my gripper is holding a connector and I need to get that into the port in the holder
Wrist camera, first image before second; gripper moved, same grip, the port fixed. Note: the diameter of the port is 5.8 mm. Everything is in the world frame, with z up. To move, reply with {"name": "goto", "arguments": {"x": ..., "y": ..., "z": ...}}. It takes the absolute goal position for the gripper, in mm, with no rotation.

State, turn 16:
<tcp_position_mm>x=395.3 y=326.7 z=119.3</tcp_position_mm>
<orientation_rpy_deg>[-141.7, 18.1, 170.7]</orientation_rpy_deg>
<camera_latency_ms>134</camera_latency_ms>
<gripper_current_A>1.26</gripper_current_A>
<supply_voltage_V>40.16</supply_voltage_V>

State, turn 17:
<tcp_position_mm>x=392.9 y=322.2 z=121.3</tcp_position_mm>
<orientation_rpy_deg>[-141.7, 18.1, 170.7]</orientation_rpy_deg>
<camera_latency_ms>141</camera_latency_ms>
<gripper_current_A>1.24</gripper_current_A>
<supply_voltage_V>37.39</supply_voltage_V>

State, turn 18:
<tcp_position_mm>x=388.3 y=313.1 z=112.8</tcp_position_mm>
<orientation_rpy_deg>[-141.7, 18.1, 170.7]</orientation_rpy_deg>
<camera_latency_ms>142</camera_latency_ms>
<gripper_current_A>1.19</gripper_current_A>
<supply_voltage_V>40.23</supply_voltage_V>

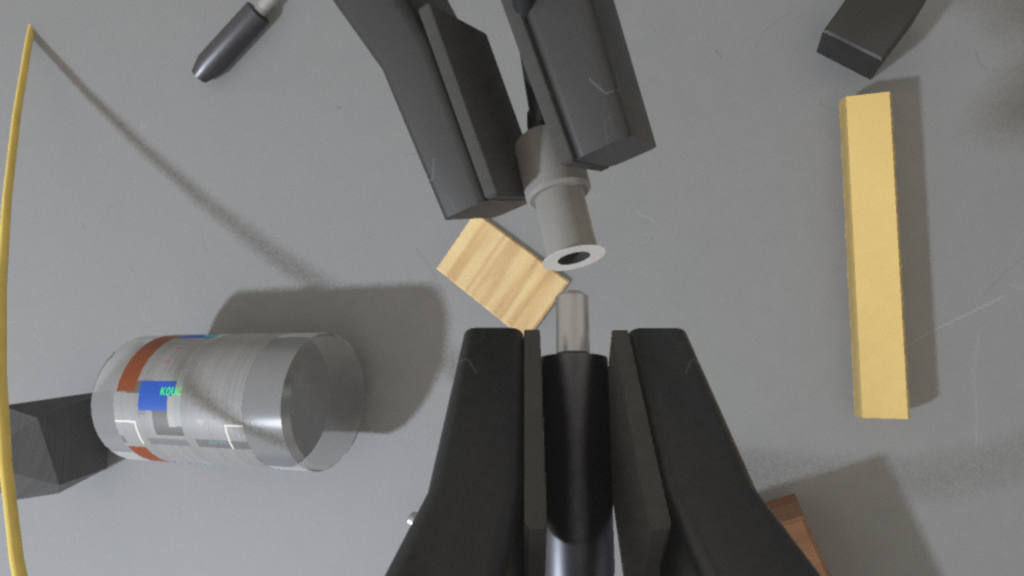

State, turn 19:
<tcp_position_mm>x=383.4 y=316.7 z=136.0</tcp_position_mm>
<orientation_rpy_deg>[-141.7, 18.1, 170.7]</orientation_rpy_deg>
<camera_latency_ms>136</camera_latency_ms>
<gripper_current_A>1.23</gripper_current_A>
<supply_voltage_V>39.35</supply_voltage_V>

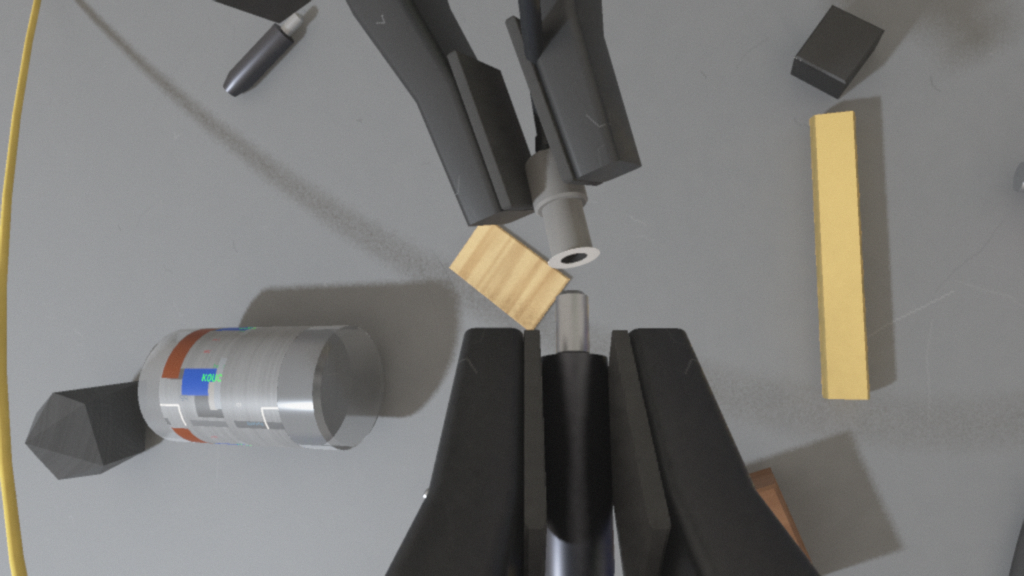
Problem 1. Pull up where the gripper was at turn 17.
x=392.9 y=322.2 z=121.3
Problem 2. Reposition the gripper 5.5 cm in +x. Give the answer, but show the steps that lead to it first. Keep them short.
Now at x=383.4 y=316.7 z=136.0
Move by x=55.0 y=0.0 z=0.0
x: 383.4 + 55.0 = 438.4
y: 316.7 + 0.0 = 316.7
z: 136.0 + 0.0 = 136.0
Answer: {"name": "goto", "arguments": {"x": 438.4, "y": 316.7, "z": 136.0}}
